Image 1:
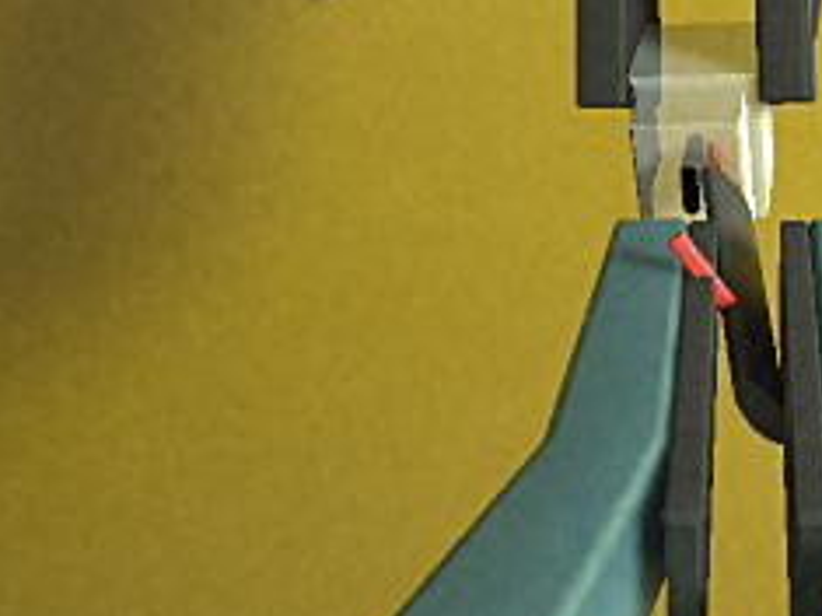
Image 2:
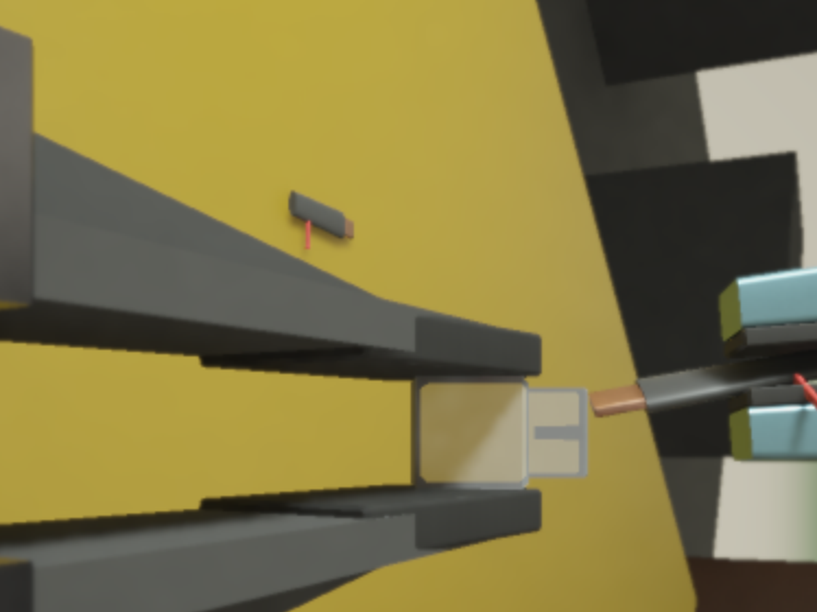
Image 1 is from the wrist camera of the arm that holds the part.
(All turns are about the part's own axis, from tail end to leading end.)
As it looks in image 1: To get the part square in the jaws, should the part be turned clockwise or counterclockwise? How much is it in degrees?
Clockwise, 31°
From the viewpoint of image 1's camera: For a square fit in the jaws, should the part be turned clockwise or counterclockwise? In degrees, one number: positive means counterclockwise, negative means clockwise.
-31
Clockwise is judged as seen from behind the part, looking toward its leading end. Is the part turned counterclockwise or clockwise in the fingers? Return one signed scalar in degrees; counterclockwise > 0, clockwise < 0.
+31
